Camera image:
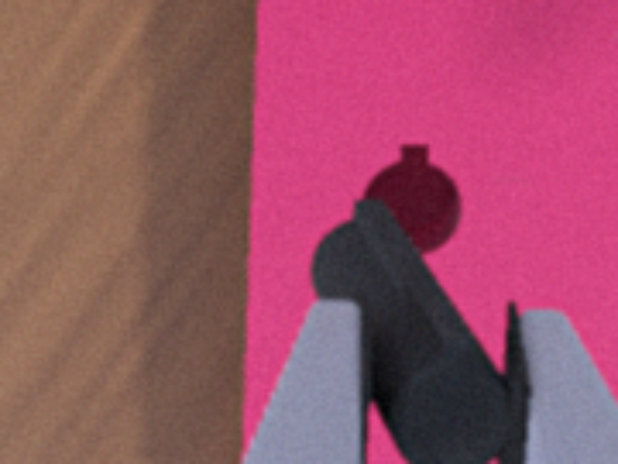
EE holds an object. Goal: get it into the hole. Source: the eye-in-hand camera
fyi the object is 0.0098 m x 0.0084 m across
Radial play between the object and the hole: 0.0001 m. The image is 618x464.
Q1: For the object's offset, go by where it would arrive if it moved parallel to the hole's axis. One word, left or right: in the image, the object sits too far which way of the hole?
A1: left

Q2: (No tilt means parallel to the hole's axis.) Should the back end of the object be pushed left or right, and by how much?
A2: Left, 12°

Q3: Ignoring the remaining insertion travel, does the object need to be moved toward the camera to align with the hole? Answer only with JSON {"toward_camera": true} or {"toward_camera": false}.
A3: {"toward_camera": false}
